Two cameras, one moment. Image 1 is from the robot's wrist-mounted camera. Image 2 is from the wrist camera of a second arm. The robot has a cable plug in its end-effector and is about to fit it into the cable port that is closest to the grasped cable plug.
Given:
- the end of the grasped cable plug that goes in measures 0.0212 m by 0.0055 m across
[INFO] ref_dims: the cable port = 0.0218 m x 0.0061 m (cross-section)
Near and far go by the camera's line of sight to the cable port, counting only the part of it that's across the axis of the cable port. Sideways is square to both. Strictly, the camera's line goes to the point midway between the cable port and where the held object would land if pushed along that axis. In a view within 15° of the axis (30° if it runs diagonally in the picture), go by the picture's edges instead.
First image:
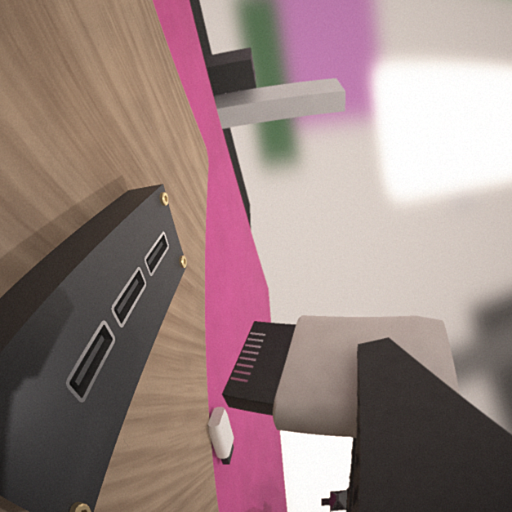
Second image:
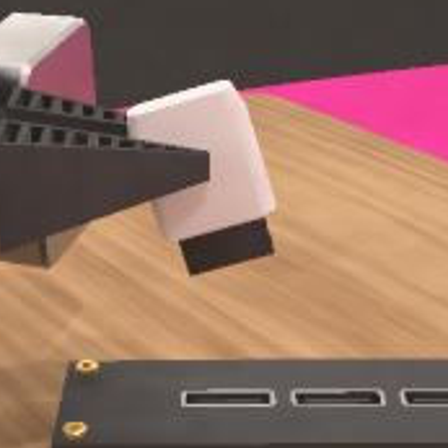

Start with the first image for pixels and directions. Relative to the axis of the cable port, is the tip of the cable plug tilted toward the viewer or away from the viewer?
Away
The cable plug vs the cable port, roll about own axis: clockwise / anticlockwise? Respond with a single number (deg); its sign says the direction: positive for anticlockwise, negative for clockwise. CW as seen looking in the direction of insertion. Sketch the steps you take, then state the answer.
Across its tip, its midline runs from [224, 401] to [255, 327]
Matched to the cable port, that would run from [224, 400] to [255, 328]
So it's rolled about 1° anticlockwise
=> +1
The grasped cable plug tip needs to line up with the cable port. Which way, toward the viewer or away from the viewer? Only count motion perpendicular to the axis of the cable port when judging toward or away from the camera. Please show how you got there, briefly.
The first image: tip at [241, 361], cable port at [92, 359]
The second image: tip at [231, 260], cable port at [228, 398]
Let g be the gap along the axis, d the offset away from the first image's camera, and s the offset downward in the first image
s ≈ -0.5 mm
In the first image it looks 30.8 mm out along the axis: 0.77 g + 0.64 d = 30.8
In the second image it looks 33.2 mm out along the axis: 0.87 g - 0.39 d - 0.31 s = 33.2
Solving: g = 38.7 mm, d = 1.6 mm
=> Toward
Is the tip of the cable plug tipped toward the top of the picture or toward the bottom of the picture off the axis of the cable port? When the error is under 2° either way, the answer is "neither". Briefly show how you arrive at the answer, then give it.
Tip at [241, 361]
30 mm back along its center line: [385, 372]
If it were straight, that would be at [379, 341]
The difference has a component of 30.0 px toward the bottom of the picture
At about 4.58 px/mm, that's 30.0 / 4.58 = 6.6 mm
Its rear end leans asin(6.6 / 30) = 13° that way, so its tip points toward the top of the picture
=> Up
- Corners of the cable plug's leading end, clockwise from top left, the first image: [253, 320], [257, 335], [227, 407], [220, 394]
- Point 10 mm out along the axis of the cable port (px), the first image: [124, 362]
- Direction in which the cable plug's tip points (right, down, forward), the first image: [-0.96, 0.03, 0.29]
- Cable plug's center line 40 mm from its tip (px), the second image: [182, 109]
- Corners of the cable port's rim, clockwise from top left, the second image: [186, 392], [270, 392], [271, 404], [185, 404]
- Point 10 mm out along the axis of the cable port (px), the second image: [227, 363]
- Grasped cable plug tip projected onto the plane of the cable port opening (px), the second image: [233, 399]
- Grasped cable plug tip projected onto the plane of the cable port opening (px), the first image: [96, 357]
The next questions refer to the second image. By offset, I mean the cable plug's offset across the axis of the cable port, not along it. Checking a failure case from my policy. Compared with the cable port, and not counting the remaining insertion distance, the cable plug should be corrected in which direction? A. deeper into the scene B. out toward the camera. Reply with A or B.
A
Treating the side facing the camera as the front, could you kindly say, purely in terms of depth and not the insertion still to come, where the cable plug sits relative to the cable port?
In front of it
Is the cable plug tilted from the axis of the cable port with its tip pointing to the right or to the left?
Right
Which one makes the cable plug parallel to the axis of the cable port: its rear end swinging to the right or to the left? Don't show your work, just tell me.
Right
